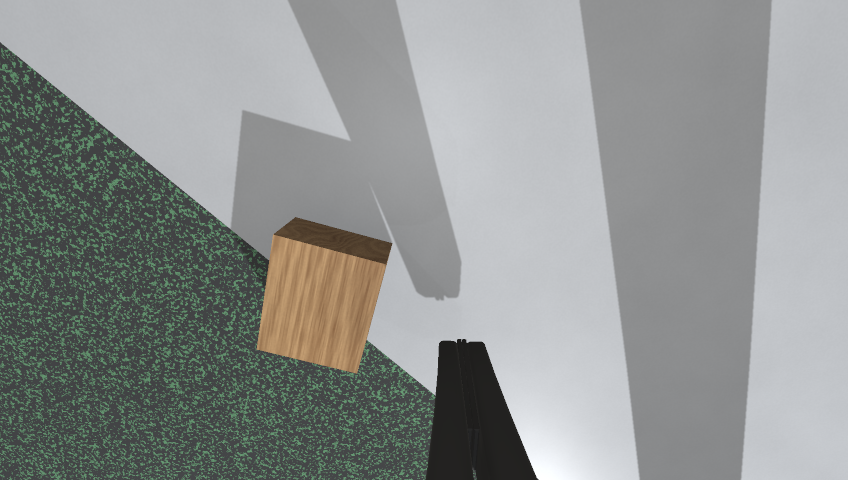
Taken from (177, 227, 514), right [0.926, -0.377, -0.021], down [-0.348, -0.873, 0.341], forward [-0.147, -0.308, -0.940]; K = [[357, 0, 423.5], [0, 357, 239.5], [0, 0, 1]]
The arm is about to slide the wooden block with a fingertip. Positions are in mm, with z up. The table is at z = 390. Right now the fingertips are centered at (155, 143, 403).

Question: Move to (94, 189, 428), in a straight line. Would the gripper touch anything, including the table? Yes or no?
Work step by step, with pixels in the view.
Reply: Path of the gripper's tip: (460, 355) to (216, 353)
Height above the table: 13 mm to 38 mm
Nothing is in the way.
Answer: No

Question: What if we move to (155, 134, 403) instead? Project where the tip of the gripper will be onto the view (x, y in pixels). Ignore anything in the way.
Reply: (468, 372)
